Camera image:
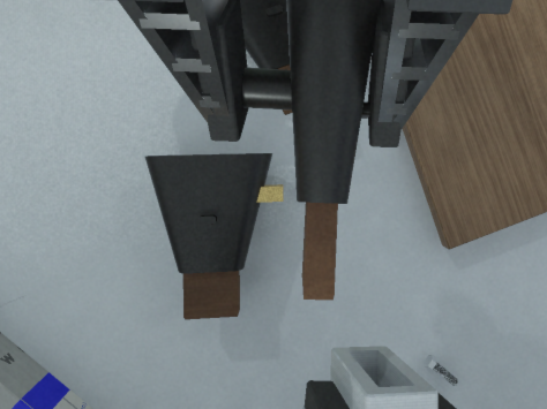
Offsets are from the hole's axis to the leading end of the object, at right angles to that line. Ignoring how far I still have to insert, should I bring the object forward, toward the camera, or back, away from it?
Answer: I should bring it back.

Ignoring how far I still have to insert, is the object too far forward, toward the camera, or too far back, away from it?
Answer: It's too far forward.

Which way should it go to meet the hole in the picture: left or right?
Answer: Right
